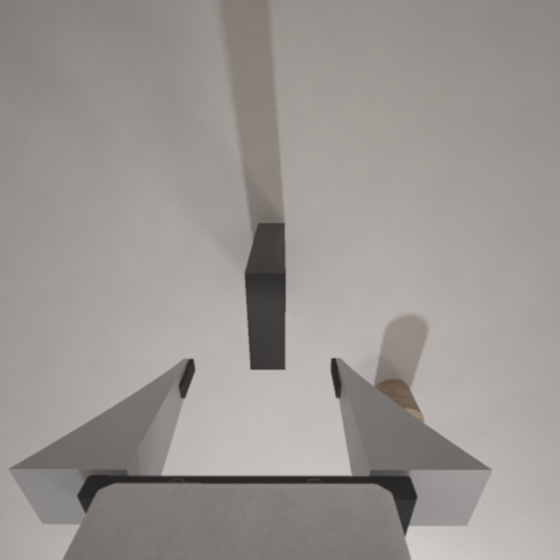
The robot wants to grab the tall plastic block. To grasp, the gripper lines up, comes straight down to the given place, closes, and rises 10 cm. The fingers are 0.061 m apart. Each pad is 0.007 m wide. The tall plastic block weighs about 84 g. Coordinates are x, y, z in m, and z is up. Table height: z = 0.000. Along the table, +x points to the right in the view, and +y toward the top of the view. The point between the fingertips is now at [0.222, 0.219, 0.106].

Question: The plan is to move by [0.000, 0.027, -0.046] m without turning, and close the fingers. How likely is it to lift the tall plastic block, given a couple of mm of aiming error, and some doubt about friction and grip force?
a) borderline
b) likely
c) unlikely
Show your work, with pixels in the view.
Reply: Open fingertips: [210, 267] and [322, 266]
Their height above the table: 0.059 m
Way in: clear.
The fingers overlap it by 0.027 m from their tips.
Width at the pads: 0.018 m
Once gripped, the pads press on it head-on.
Weight: about 84 g
Center of mass: [269, 286], 0.020 m horizontally from the middle of where it's gripped
The pads can hold that.
Answer: b
